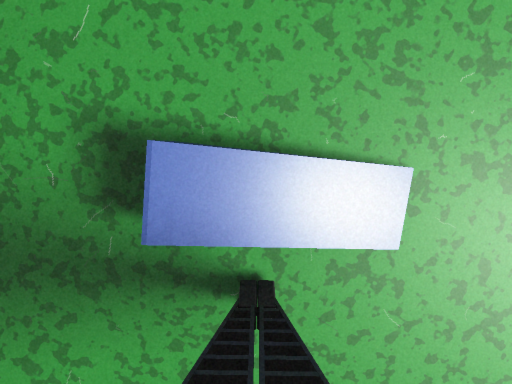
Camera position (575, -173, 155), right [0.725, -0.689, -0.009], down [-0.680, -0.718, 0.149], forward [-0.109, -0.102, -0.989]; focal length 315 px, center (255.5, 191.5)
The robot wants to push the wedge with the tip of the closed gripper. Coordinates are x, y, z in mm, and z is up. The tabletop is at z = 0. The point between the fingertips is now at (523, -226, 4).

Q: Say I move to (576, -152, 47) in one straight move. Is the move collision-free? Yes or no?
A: No

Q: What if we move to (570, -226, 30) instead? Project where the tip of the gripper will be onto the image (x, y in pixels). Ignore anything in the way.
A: (339, 247)

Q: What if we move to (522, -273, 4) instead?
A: (316, 353)

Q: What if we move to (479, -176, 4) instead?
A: (126, 278)
